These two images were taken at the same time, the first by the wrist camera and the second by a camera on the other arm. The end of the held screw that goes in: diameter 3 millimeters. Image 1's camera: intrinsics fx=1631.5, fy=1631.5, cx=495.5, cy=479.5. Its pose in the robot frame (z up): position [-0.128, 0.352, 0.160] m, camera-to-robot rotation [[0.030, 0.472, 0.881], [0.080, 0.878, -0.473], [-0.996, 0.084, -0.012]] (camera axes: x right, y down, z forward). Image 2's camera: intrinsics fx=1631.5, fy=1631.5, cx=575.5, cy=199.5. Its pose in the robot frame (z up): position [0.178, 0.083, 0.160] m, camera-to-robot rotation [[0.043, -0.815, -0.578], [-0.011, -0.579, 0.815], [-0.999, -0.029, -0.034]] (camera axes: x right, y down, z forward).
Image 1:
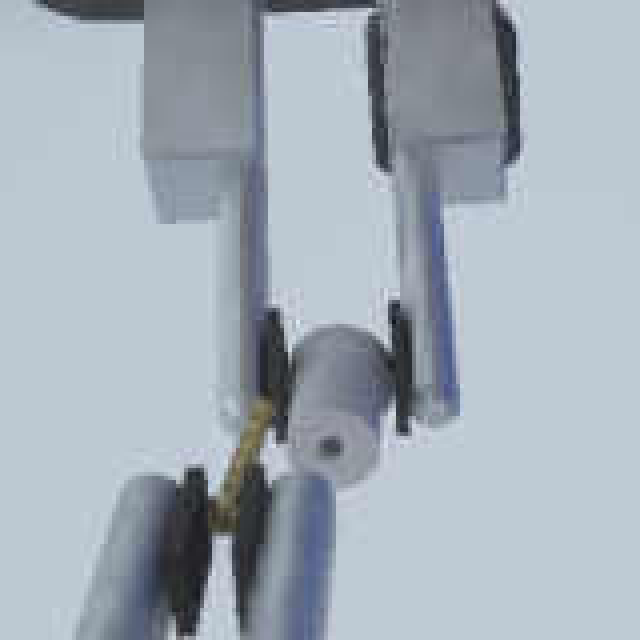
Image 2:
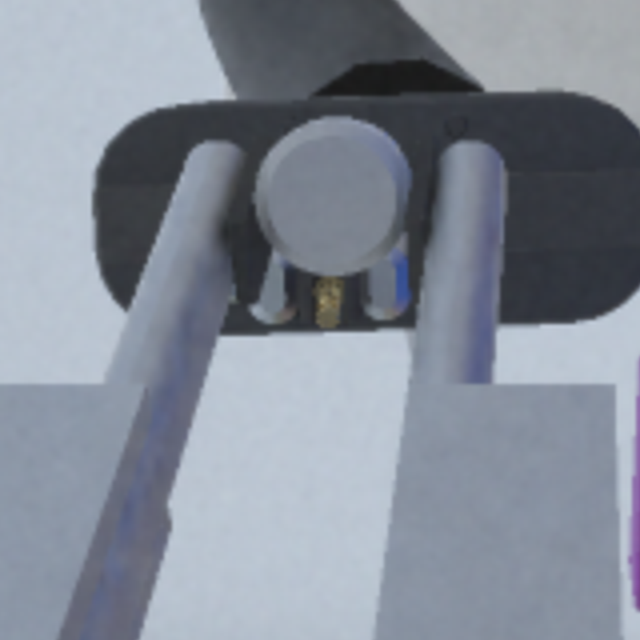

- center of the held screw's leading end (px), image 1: (262, 408)
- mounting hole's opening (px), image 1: (333, 450)
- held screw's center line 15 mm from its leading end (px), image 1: (239, 476)
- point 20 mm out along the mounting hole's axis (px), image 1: (324, 532)
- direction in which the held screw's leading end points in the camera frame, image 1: [0.05, -0.54, 0.84]
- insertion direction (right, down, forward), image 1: [-0.03, -0.54, 0.84]
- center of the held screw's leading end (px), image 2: (328, 318)
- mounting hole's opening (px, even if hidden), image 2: (351, 176)
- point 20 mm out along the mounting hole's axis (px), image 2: (363, 161)
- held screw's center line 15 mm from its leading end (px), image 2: (329, 299)
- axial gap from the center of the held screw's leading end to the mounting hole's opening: 24 mm
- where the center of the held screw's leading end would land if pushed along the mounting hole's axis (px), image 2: (308, 356)
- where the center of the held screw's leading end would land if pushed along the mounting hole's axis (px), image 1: (278, 315)

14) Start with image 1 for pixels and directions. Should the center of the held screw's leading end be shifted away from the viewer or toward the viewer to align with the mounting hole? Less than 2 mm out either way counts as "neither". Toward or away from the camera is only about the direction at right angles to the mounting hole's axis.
away

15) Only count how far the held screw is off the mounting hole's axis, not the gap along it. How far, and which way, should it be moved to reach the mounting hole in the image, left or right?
10 mm right

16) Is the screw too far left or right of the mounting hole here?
left

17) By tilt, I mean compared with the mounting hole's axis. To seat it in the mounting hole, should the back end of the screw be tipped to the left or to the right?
right
